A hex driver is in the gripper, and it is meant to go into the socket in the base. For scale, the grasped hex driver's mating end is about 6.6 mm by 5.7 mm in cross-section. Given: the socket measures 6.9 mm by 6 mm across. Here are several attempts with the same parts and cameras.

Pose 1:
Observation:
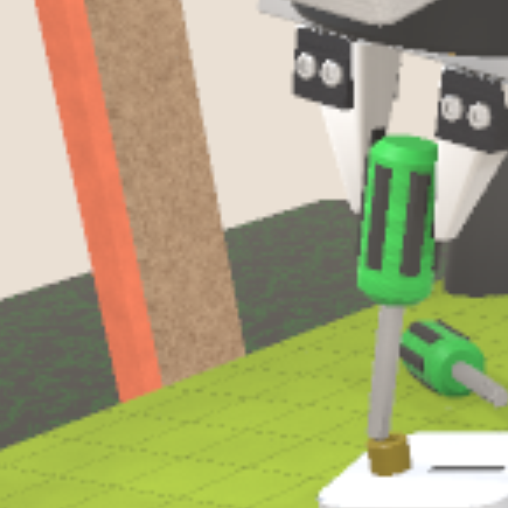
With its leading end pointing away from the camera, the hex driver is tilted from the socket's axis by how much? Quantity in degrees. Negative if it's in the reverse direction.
7
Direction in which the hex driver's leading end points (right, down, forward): [-0.14, 0.87, 0.48]

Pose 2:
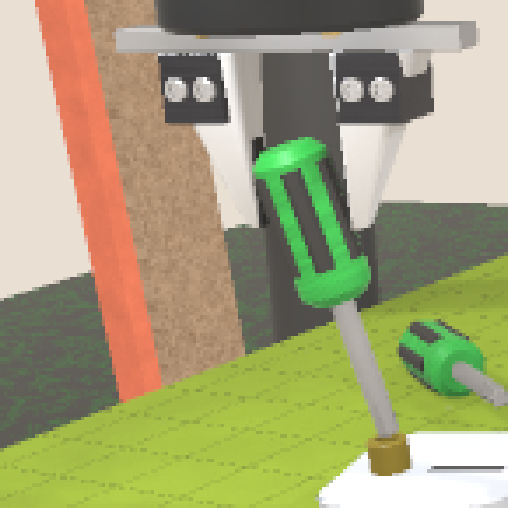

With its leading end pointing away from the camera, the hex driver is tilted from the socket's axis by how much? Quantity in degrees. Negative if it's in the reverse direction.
0
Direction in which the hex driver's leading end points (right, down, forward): [0.30, 0.86, 0.41]

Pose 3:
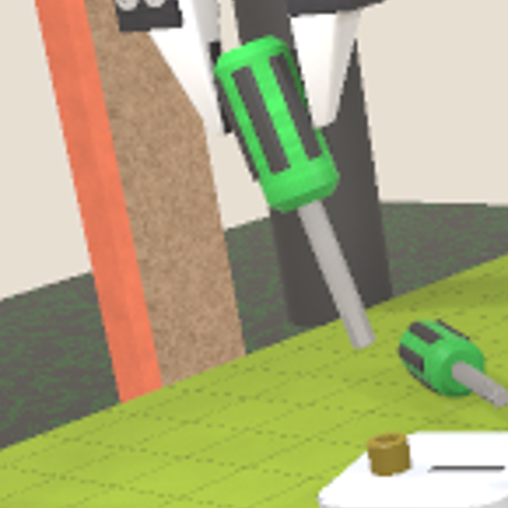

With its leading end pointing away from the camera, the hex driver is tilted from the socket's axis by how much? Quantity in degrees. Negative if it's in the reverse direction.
-6
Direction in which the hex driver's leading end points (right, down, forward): [0.35, 0.89, 0.31]

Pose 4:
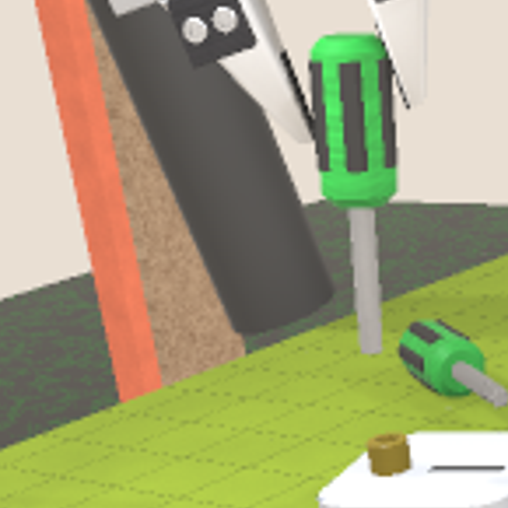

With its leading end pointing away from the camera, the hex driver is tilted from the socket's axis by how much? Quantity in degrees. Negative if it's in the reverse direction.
2
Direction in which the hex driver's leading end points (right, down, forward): [0.03, 0.90, 0.43]

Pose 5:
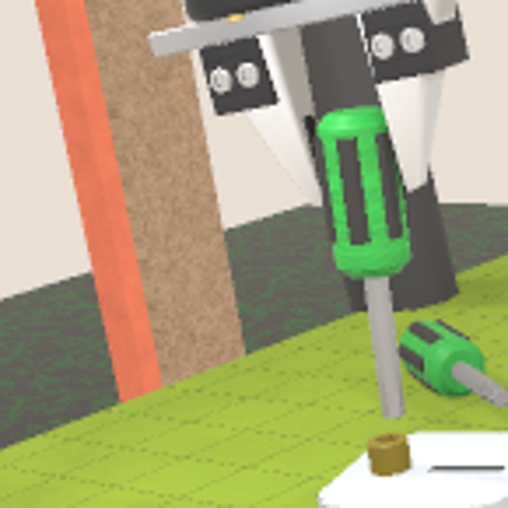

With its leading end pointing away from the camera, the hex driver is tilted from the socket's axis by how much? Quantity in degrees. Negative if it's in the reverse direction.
1
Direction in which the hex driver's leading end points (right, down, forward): [0.10, 0.91, 0.41]

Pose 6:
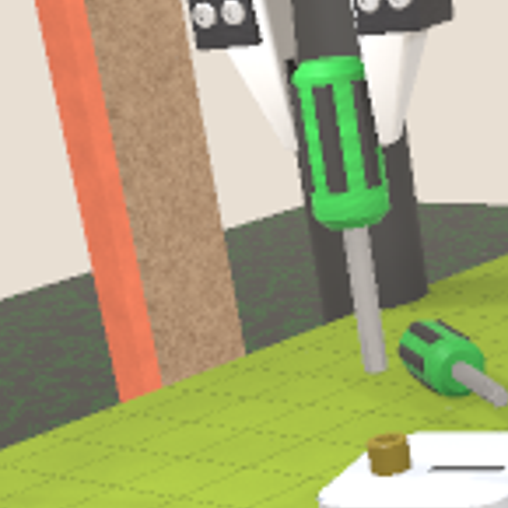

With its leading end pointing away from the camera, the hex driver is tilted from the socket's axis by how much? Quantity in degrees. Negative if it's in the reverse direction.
0
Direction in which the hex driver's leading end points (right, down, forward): [0.11, 0.91, 0.41]
